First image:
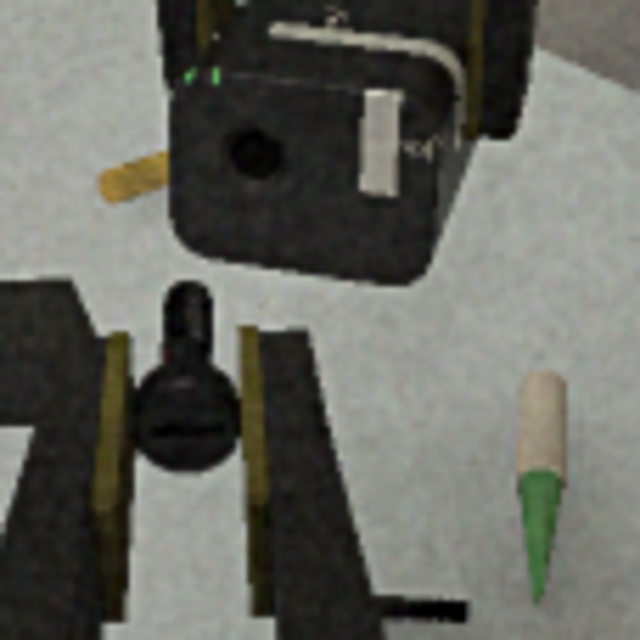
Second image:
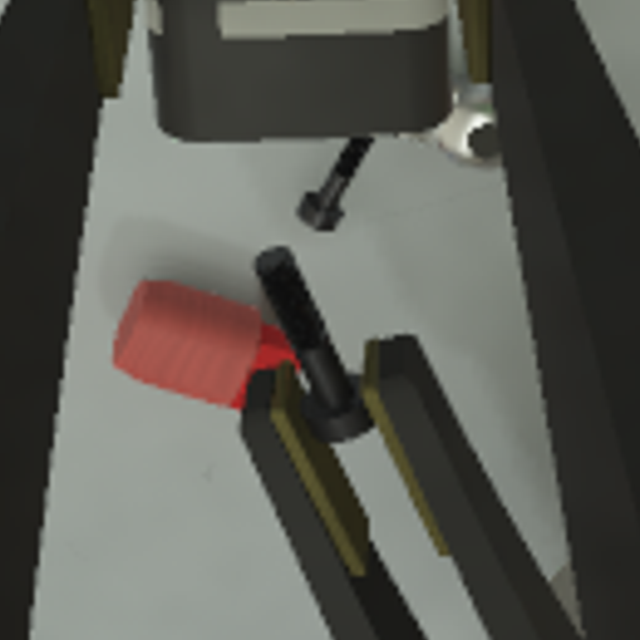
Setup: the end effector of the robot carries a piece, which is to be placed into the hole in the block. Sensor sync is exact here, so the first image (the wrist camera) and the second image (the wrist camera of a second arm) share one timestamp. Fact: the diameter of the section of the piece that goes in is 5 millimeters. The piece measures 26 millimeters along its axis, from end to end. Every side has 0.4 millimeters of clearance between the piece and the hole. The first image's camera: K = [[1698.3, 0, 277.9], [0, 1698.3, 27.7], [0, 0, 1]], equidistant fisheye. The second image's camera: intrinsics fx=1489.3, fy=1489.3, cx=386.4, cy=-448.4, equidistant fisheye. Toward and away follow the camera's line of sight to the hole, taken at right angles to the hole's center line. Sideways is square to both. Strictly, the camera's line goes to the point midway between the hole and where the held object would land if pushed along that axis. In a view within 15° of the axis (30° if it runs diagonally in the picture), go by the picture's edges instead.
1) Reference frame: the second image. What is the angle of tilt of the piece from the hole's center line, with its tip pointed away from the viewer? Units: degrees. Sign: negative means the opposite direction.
6
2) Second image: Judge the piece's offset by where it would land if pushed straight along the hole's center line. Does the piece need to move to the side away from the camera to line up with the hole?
No
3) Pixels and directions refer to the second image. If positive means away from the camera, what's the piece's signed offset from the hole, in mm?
+4.4 mm
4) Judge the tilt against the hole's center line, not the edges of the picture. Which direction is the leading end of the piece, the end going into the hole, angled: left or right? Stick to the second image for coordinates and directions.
left
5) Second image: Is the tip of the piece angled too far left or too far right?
Too far left
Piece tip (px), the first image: [188, 301]
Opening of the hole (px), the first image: [253, 160]
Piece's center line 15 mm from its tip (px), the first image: [187, 372]
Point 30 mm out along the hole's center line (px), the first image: [167, 291]
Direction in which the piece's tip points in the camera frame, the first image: [-0.04, -0.28, 0.96]
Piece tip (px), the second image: [271, 256]
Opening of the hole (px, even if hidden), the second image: [253, 96]
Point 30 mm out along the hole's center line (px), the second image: [272, 319]
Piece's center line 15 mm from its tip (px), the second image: [316, 356]
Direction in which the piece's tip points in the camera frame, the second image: [-0.33, -0.94, -0.05]
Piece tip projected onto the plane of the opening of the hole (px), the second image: [256, 77]
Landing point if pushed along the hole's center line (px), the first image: [254, 196]
